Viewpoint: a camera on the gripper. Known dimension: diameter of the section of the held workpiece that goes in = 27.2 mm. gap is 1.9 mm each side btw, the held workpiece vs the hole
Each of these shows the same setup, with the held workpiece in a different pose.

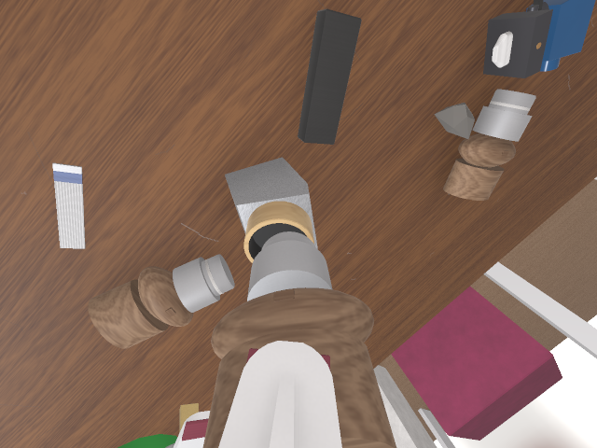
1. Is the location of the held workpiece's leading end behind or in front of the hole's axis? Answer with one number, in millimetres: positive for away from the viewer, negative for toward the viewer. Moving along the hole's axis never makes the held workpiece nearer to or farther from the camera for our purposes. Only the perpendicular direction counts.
-4.2
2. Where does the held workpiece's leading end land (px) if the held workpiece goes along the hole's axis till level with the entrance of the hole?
(288, 241)

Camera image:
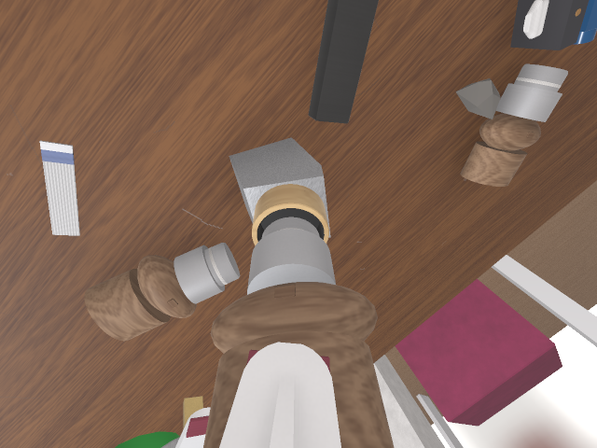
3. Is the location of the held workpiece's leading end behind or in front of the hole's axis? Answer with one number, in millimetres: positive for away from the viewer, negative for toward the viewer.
0.0
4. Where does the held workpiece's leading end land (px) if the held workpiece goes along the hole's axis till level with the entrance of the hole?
(290, 235)

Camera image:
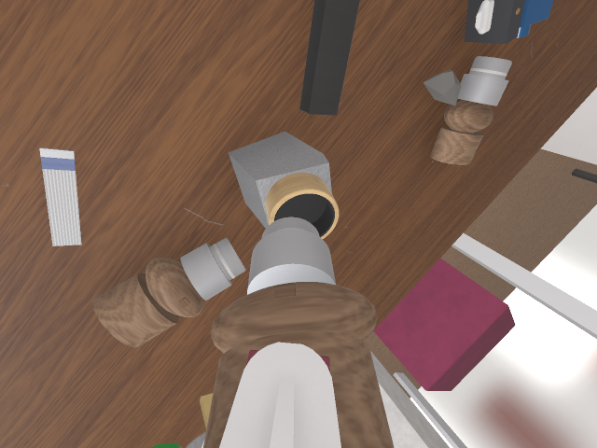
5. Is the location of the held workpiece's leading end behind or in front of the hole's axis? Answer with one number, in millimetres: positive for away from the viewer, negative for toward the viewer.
-3.2
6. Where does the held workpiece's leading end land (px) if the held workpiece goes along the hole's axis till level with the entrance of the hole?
(285, 221)
